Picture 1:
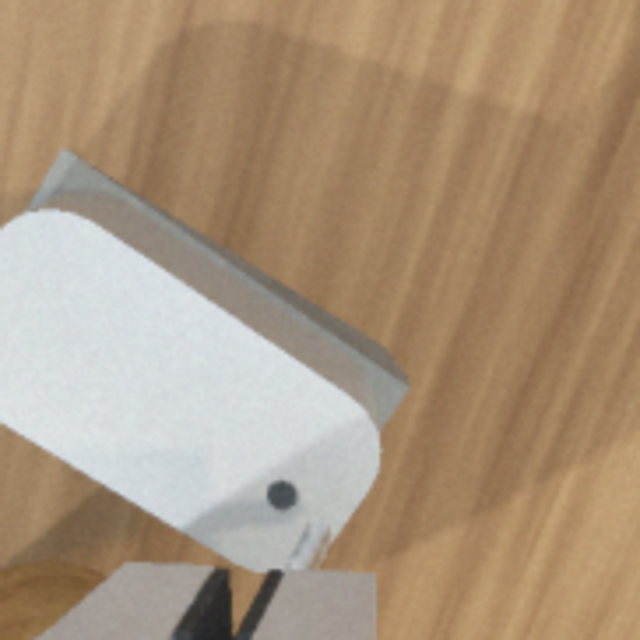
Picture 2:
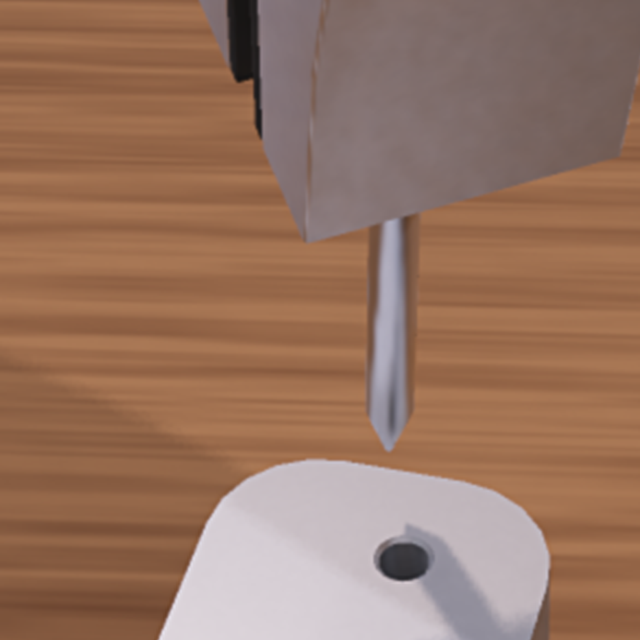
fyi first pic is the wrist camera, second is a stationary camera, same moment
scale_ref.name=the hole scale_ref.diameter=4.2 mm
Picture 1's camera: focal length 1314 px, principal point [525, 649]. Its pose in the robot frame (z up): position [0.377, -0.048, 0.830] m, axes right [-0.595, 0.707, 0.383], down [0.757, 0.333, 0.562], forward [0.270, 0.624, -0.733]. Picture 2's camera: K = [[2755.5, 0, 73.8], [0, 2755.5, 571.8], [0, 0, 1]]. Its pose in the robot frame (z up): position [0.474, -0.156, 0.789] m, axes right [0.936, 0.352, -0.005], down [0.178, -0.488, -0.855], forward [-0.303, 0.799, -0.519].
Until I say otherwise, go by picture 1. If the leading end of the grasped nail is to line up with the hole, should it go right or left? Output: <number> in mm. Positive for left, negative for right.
5.9
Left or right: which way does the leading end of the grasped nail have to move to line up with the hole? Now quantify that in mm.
Left, 5.9 mm
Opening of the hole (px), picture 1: [282, 496]
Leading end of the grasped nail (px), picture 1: [324, 520]
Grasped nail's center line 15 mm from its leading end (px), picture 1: [305, 560]
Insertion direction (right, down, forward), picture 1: [-0.13, -0.42, 0.90]
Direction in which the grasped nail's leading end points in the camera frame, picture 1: [0.02, -0.42, 0.91]
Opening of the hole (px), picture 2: [403, 558]
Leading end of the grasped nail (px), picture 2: [388, 448]
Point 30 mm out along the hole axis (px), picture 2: [391, 295]
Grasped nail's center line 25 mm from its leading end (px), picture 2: [393, 255]
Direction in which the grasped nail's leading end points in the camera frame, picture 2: [0.08, 0.53, 0.84]
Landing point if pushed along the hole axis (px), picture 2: [391, 505]
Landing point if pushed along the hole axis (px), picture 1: [325, 503]
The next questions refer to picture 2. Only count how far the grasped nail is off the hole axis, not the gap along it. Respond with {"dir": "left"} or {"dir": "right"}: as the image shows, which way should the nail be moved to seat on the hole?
{"dir": "right"}
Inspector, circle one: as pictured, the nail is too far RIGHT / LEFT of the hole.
Left
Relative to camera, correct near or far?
Near
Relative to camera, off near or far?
Far
